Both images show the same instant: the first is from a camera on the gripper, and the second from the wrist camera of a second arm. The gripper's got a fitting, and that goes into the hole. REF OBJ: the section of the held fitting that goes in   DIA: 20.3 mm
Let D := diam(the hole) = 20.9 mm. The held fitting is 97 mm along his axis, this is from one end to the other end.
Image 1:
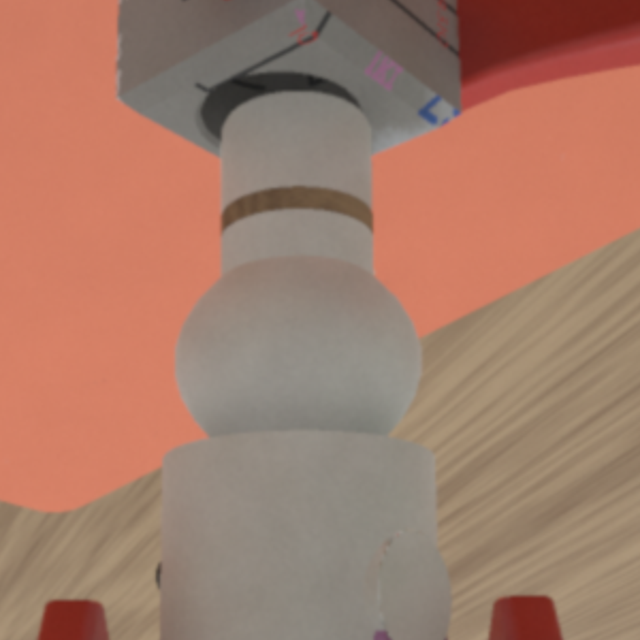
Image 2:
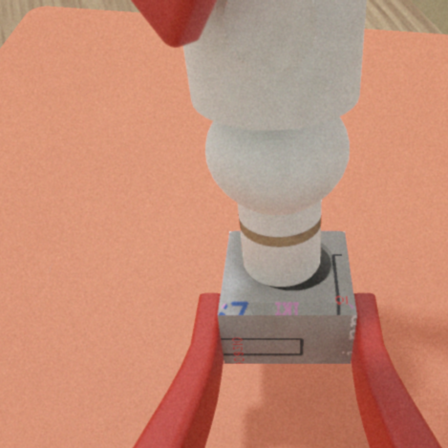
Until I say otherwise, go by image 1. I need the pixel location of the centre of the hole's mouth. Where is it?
(278, 119)

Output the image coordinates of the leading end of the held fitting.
(296, 129)

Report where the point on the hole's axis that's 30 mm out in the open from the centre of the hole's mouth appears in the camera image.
(280, 331)

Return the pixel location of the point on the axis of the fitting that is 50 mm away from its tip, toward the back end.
(298, 492)

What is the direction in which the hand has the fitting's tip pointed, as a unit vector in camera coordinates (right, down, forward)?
[0.00, -0.98, 0.18]

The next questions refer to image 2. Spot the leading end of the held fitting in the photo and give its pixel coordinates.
(281, 261)

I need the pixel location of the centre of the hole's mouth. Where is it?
(292, 260)

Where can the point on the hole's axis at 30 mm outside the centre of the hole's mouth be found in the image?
(293, 163)

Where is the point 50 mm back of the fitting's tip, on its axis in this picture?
(274, 73)

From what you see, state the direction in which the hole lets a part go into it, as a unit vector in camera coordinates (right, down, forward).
[0.00, 0.76, 0.65]

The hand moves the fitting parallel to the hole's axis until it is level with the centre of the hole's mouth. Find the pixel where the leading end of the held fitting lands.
(281, 262)

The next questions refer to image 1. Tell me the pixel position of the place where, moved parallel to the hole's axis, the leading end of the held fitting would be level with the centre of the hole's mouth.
(296, 125)

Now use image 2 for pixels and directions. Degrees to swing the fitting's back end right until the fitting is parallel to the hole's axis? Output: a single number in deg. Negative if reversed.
1

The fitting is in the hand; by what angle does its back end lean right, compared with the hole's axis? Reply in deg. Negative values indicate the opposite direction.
-1

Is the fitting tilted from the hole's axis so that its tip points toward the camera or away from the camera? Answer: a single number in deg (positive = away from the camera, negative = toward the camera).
-1
